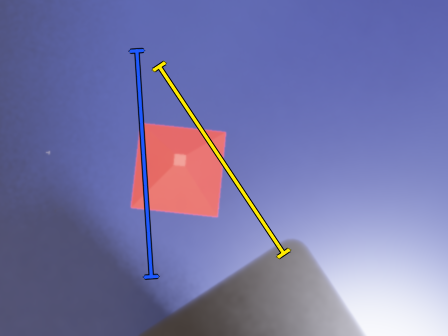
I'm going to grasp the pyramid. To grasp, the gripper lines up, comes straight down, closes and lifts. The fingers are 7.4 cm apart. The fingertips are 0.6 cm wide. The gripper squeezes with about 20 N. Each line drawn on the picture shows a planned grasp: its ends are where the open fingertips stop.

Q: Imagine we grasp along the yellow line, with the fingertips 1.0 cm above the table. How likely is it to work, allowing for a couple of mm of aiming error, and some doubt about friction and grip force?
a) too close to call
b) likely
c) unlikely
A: c
